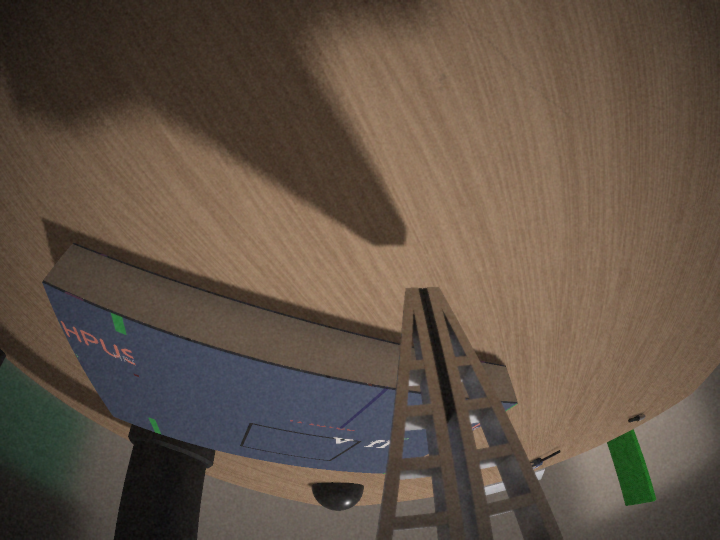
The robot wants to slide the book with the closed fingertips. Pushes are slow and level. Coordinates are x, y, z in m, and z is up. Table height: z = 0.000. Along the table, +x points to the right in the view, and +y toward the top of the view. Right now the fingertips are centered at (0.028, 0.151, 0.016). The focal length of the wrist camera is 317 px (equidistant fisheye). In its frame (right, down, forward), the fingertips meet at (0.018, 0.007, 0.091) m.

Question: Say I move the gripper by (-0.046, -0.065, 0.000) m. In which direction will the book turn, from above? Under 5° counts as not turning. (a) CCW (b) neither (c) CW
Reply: b

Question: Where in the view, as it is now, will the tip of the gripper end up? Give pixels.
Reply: (298, 395)

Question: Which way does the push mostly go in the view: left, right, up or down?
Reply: left
